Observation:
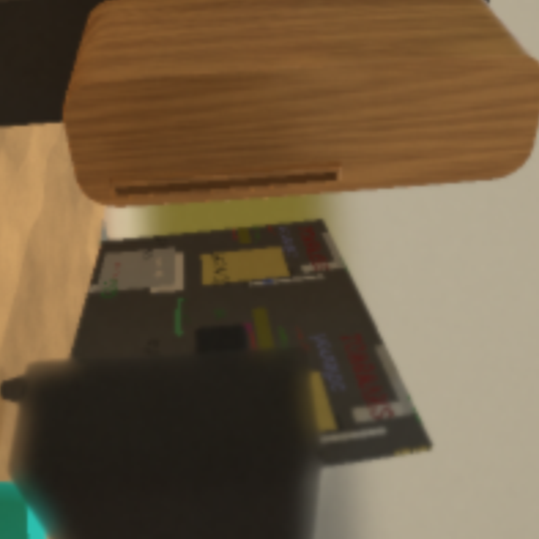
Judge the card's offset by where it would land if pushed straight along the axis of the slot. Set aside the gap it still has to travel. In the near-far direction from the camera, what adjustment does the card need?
Move it nearer the camera.

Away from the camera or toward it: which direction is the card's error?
Away from the camera.

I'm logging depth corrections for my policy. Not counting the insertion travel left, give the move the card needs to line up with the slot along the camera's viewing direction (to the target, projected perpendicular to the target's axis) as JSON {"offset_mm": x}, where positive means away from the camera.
{"offset_mm": -6}

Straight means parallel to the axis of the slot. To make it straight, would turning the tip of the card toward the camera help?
Yes

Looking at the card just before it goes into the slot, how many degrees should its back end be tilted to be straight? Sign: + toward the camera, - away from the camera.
-19°

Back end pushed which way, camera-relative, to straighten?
Away from the camera.

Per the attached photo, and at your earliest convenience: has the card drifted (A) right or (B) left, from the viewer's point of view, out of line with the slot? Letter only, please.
B

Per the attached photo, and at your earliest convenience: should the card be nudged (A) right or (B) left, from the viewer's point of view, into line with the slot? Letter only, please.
A

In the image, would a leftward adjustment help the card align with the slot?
No
